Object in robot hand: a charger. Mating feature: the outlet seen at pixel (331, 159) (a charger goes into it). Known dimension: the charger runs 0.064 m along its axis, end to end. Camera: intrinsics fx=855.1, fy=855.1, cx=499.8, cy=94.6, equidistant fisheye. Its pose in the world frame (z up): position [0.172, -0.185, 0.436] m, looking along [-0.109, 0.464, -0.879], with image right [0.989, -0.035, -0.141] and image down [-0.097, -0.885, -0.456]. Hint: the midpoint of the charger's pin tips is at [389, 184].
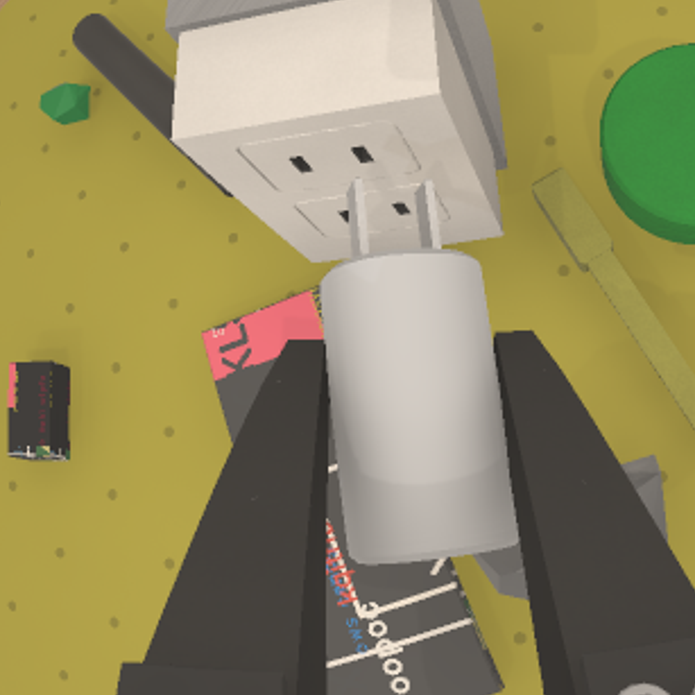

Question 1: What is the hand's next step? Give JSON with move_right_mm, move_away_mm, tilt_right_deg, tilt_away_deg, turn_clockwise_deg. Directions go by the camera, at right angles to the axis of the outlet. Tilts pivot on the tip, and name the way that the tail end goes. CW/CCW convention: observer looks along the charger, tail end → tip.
{"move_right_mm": -10.5, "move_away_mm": 12.7, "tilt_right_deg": -2, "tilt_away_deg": -1, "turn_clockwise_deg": -29}

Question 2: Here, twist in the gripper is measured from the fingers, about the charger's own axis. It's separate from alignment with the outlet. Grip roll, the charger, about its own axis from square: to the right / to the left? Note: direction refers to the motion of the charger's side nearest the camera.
Right

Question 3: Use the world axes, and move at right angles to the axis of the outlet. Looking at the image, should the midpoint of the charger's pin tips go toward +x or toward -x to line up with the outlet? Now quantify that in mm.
13.5 mm -x

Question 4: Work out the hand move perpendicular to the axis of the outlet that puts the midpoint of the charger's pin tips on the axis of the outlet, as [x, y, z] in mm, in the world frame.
[-13.5, -1.1, -9.4]

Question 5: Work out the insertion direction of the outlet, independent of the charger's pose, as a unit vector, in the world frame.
[-0.08, 1.00, 0.00]

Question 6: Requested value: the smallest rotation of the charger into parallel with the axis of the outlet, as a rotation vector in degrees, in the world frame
[-1, 0, -2]

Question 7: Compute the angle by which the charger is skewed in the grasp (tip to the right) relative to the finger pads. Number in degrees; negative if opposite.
-4

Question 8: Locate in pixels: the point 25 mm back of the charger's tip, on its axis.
[404, 321]

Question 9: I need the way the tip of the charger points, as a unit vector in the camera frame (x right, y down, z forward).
[-0.15, -0.88, 0.45]

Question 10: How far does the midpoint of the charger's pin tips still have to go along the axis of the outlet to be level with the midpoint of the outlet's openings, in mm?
11.1 mm

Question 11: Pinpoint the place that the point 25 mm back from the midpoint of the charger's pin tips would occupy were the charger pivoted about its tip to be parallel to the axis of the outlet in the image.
[399, 321]

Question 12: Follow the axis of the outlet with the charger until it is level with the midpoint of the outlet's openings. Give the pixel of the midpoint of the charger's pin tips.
[385, 128]
